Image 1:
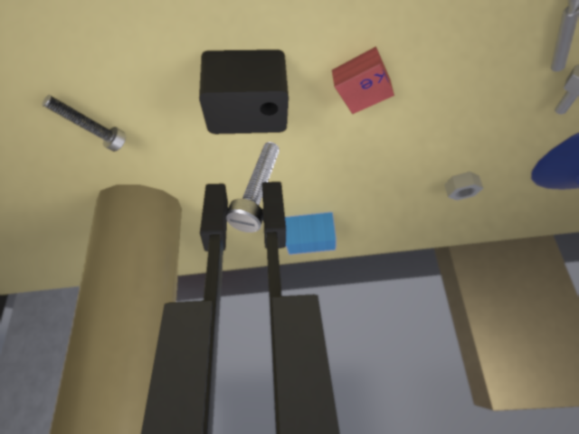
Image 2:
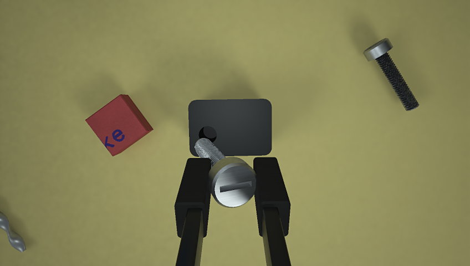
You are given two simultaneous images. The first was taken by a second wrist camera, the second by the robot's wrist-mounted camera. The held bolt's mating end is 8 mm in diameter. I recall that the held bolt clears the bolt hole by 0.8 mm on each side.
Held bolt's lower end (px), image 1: x=271, y=147
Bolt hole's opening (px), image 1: x=269, y=109
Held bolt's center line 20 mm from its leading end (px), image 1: x=259, y=178
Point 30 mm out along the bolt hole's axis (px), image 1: x=271, y=157
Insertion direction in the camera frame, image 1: [-0.06, -0.92, 0.40]
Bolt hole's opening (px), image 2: x=207, y=135
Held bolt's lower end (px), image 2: x=203, y=146
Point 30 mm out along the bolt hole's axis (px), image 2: x=202, y=142
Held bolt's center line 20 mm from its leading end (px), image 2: x=215, y=160
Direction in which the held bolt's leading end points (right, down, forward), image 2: [-0.32, -0.24, 0.91]
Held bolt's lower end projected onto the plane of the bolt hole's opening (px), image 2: x=207, y=139
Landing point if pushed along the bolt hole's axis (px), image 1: x=269, y=105
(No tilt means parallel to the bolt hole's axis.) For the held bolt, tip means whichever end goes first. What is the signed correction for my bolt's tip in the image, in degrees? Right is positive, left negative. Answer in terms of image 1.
-18°
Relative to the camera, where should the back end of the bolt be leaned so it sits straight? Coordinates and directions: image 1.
Away from the camera
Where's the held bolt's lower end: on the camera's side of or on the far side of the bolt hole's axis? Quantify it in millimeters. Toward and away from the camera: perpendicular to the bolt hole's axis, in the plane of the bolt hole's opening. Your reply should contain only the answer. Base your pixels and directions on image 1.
2.3 mm to the camera's side
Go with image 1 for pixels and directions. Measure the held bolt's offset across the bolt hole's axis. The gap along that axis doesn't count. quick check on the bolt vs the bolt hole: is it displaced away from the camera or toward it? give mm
toward the camera, 2.3 mm
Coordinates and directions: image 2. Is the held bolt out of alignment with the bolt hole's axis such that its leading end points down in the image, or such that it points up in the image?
Up
